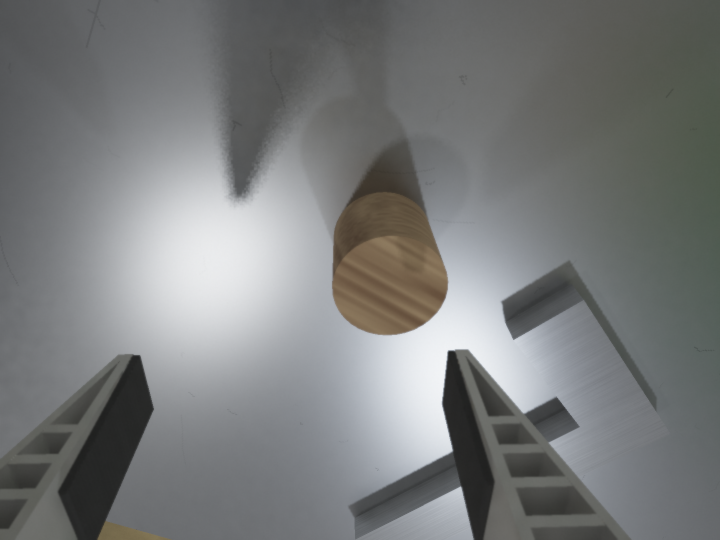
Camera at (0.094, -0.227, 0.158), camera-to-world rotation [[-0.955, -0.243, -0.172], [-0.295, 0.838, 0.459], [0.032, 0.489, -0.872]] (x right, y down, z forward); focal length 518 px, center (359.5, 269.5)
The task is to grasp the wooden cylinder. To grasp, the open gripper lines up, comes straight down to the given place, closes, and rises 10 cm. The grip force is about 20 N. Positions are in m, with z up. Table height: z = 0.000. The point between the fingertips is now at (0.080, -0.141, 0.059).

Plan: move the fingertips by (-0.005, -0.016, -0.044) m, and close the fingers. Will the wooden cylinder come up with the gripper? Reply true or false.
true
